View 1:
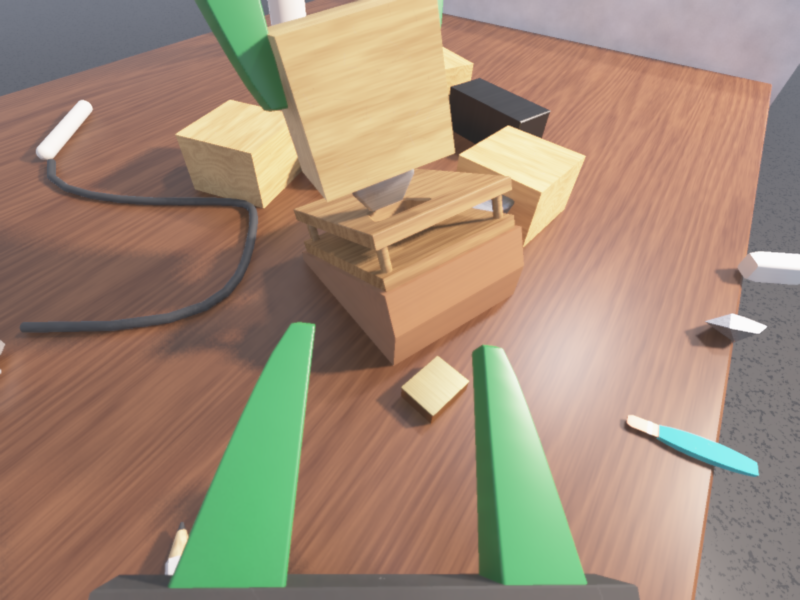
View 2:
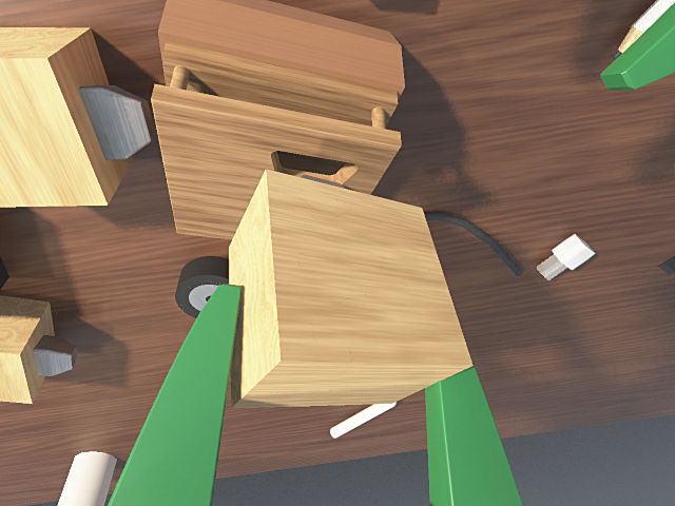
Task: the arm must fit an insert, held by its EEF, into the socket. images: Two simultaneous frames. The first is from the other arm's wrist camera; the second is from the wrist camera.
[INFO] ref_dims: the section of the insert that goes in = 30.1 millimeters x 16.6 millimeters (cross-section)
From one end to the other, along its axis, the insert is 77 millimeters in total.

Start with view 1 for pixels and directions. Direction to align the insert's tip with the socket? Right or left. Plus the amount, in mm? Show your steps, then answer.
Leading end at x=383, y=202, socket at x=395, y=207
Gap along the axis ≈ 3.0 mm
Pushed straight in, it lands at x=385, y=208
Its miss has a component of 10.3 px left
Scale that way ≈ 2.11 px/mm
Offset = 10.3 / 2.11 = 4.9 mm
Answer: 4.9 mm right
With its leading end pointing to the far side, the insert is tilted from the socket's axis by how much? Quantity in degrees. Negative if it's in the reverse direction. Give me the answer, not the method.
11
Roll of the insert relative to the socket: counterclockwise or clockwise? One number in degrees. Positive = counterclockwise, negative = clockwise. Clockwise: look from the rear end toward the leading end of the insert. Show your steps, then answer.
Across its leading end, its midline runs from x=368, y=208 to x=399, y=196
Matched to the socket, that would run from x=369, y=209 to x=397, y=195
So it's rolled about 13° clockwise
Answer: -13
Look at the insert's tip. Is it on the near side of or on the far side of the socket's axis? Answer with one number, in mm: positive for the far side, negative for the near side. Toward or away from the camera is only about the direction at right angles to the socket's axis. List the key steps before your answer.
View 1: leading end at x=383, y=202, socket at x=395, y=207
View 2: leading end at x=317, y=186, socket at x=311, y=172
Let g be the gap along the axis, d the offset away from view 1's camera, and s the offset to the right in view 1
s ≈ -4.9 mm
In view 1 it looks 3.4 mm out along the axis: 0.96 g + 0.28 d = 3.4
In view 2 it looks 2.4 mm across the axis (right is positive): -0.67 d - 0.74 s = 2.4
Solving: g = 3.0 mm, d = 1.8 mm
Answer: 1.8
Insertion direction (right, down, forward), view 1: [0.21, 0.86, 0.46]
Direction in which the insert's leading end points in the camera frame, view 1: [0.20, 0.76, 0.62]
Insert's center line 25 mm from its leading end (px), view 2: x=325, y=239
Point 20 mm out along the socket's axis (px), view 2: x=310, y=218
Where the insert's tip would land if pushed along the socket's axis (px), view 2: x=317, y=180
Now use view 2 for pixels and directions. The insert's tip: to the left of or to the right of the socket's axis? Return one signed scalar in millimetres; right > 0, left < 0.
2.4
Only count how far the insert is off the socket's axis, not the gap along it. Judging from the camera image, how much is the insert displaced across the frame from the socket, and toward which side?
2.4 mm toward the right
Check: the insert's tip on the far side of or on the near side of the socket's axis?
Far side
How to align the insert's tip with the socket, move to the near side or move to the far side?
Near side
